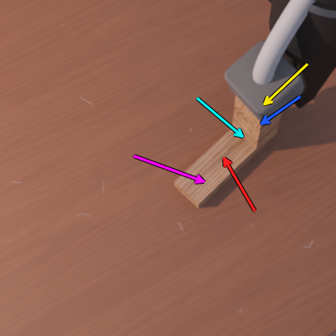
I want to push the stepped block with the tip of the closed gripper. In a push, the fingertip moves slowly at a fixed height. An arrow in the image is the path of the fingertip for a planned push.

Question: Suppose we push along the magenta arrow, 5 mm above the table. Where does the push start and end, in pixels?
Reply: From (134, 156) to (203, 181)

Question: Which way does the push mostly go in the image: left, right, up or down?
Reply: right

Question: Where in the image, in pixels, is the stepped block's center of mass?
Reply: (245, 129)

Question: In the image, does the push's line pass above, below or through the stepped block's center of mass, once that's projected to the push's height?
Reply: Below it

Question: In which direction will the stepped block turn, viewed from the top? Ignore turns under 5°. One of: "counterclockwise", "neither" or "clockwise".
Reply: counterclockwise
